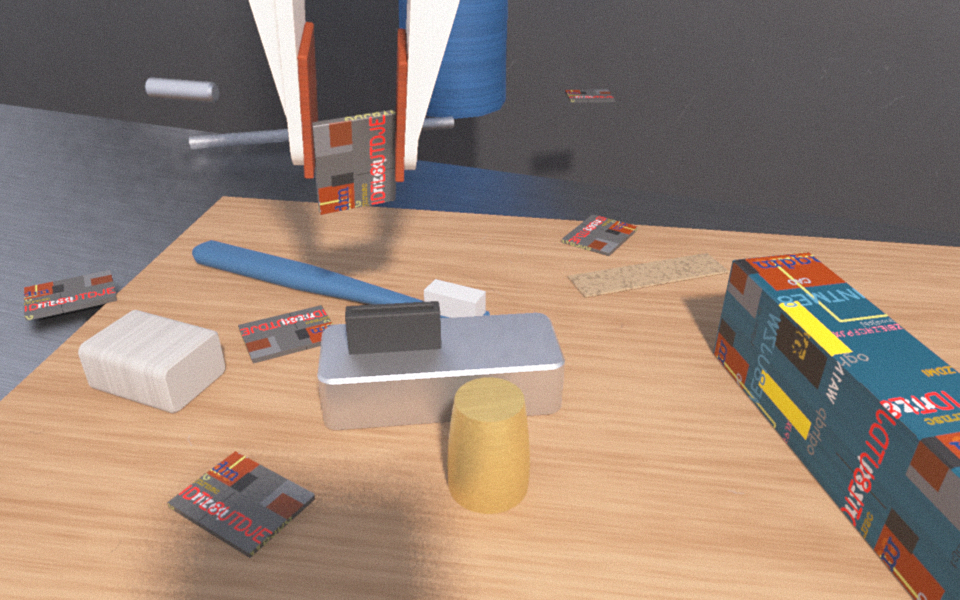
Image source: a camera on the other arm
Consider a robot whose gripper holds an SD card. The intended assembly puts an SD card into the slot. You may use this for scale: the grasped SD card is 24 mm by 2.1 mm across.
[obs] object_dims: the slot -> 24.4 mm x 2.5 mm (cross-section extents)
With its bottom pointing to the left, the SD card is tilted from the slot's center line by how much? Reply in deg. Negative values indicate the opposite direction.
3
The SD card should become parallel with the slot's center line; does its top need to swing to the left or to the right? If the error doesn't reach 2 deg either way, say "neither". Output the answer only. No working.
left
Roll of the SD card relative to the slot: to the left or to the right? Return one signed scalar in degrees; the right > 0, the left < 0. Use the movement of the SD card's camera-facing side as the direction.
18
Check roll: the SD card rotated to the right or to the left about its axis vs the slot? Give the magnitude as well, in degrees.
right, 18 deg
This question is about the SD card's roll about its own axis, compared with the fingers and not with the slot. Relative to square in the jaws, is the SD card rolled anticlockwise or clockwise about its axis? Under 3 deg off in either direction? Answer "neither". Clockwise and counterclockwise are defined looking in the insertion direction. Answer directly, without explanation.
anticlockwise
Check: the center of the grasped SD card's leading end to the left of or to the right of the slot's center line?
left
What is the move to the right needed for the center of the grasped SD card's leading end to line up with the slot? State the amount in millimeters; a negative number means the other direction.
8.2
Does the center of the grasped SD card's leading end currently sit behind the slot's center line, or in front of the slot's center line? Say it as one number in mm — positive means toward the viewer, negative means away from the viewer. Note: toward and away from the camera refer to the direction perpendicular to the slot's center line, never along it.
-19.7
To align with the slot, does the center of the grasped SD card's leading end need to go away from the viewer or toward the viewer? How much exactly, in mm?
toward, 19.7 mm
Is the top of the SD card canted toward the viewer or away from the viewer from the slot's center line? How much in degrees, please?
toward, 16 deg
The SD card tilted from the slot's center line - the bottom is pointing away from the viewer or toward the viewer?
away
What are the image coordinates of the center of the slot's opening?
(392, 308)
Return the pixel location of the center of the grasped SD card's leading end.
(357, 205)
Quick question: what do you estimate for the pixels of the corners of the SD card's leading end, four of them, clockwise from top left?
(318, 211), (393, 196), (395, 200), (320, 215)
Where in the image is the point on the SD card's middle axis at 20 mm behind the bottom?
(355, 153)
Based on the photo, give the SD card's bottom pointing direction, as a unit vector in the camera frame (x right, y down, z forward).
[-0.10, 0.67, 0.74]
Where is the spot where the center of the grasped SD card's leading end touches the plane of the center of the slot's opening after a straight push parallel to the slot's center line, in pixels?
(364, 279)
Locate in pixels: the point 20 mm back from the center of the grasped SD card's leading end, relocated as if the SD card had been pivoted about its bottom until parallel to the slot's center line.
(352, 143)
